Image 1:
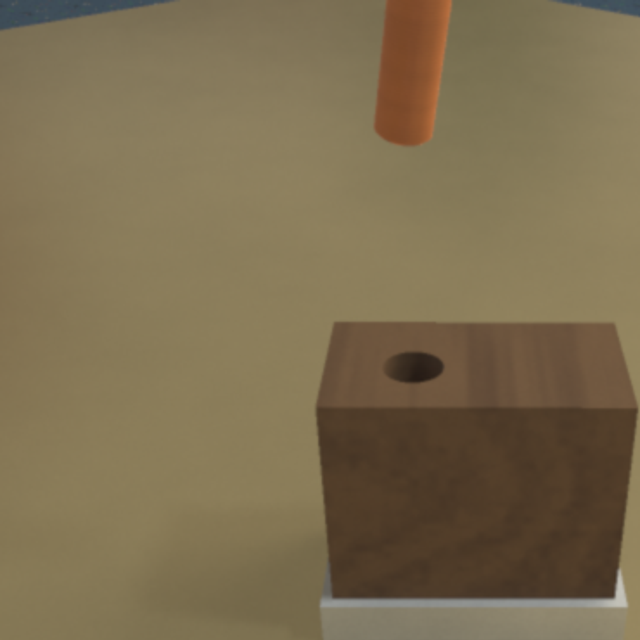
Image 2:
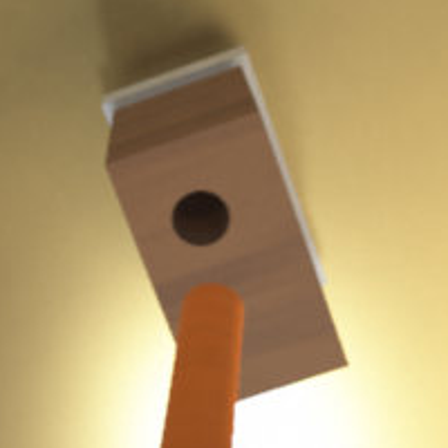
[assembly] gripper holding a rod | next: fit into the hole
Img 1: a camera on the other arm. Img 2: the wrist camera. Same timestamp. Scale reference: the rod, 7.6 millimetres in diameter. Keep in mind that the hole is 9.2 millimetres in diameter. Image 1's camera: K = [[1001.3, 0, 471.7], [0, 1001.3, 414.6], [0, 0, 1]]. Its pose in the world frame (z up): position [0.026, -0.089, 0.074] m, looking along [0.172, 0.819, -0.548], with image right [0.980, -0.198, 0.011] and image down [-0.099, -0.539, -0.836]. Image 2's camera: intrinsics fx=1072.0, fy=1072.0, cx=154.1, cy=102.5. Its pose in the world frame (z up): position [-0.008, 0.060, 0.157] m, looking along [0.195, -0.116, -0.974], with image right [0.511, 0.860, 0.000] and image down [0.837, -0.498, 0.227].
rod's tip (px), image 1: (402, 132)
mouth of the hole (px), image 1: (413, 367)
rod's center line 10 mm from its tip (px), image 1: (412, 58)
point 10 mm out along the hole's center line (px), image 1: (411, 306)
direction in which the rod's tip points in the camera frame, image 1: [-0.16, 0.72, 0.68]
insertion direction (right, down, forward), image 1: [-0.01, 0.84, 0.55]
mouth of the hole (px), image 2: (200, 218)
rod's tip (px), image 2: (213, 307)
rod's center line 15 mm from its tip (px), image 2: (203, 386)
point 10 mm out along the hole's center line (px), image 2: (203, 241)
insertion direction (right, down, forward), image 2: [0.00, -0.23, 0.97]
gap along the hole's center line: 35 mm
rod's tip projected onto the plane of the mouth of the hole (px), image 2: (201, 214)
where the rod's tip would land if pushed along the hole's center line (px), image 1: (409, 366)
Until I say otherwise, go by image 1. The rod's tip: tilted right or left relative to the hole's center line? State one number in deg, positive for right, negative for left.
-8
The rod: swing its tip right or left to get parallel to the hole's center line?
right
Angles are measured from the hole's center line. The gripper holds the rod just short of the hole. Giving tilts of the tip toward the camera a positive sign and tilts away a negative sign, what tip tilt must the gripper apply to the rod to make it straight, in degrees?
+11°
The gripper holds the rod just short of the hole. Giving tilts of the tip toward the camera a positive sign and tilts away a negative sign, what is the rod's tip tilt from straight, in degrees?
-11°
